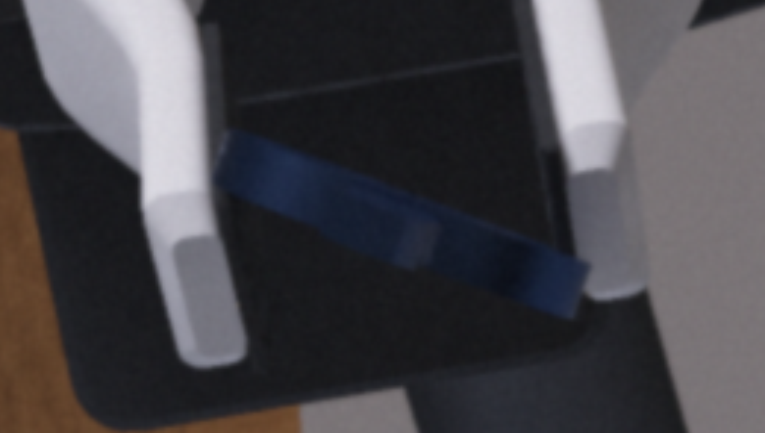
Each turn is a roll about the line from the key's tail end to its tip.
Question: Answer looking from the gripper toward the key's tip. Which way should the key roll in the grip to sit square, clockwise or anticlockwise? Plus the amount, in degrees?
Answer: 30° clockwise
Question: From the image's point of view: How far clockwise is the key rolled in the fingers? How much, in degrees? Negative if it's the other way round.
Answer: 30
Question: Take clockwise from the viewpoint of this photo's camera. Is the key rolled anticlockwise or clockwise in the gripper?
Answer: Clockwise
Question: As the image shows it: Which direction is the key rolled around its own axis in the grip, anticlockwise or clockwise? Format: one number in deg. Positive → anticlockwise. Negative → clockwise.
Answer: -30
